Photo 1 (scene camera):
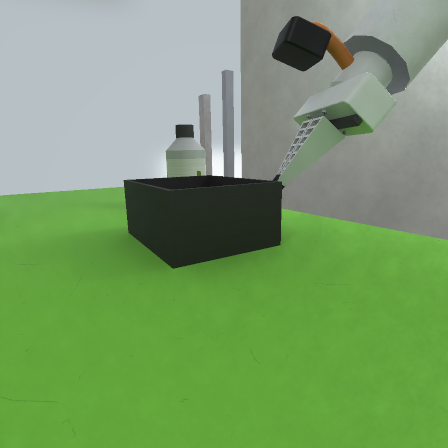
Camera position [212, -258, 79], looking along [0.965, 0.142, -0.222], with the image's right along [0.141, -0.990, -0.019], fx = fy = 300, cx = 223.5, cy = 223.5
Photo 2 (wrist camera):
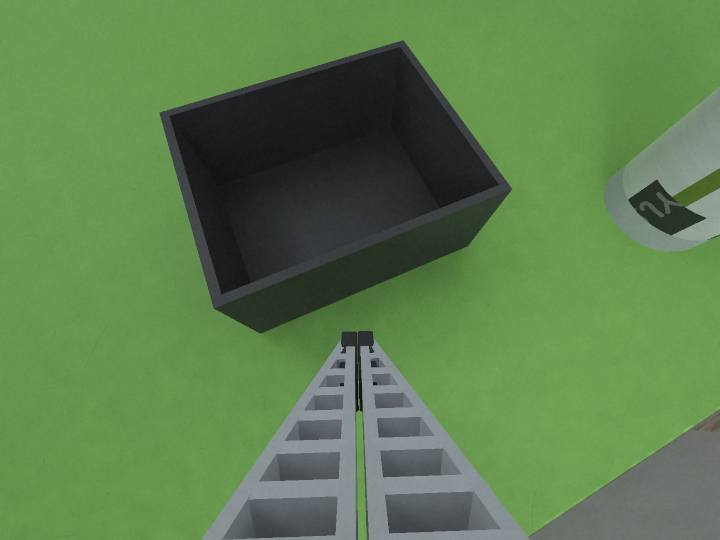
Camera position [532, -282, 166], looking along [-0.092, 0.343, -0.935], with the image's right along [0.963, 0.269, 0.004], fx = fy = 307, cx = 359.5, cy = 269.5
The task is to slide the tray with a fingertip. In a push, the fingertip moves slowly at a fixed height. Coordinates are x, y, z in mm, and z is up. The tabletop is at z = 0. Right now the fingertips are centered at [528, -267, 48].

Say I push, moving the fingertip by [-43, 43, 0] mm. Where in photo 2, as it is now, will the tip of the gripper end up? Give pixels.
[289, 221]

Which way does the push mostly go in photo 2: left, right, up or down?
up

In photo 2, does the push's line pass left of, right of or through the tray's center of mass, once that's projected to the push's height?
Left of it

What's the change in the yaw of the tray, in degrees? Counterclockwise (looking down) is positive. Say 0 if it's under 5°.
-17
